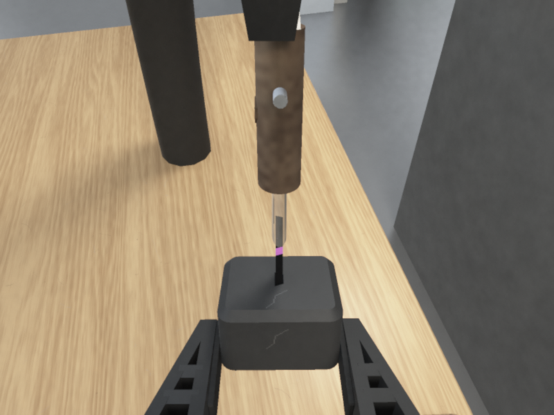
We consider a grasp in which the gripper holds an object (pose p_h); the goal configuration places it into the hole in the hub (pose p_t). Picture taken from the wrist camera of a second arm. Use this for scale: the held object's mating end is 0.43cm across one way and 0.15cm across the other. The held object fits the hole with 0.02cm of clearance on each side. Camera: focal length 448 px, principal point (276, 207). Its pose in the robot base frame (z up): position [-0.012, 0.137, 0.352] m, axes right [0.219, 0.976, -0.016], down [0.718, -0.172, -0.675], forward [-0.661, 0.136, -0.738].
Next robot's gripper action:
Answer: It's lined up and straight, so guide it straight in.
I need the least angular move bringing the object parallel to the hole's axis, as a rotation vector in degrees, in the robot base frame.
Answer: [0, 0, 0]
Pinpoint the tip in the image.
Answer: (279, 278)
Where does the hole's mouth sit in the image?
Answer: (279, 278)
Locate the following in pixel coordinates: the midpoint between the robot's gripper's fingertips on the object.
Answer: (271, 31)
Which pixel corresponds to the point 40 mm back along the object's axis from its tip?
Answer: (279, 103)
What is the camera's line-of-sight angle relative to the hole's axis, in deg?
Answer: 51 degrees
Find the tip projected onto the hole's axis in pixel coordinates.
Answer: (279, 278)
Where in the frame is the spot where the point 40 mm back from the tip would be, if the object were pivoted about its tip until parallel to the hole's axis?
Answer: (279, 103)
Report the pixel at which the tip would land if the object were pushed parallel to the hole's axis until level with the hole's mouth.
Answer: (279, 278)
